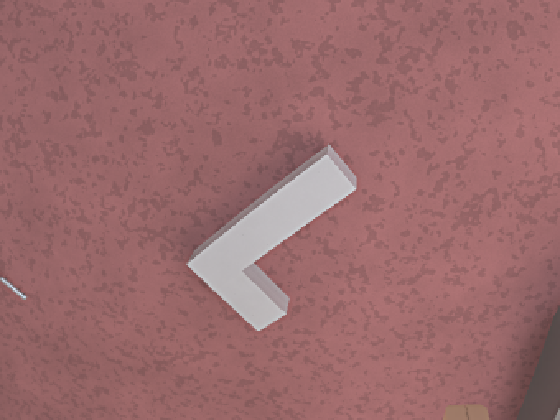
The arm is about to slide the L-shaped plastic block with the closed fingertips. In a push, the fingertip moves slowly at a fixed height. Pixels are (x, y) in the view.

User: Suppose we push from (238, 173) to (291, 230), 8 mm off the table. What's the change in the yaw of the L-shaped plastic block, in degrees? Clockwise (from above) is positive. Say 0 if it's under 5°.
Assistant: 26
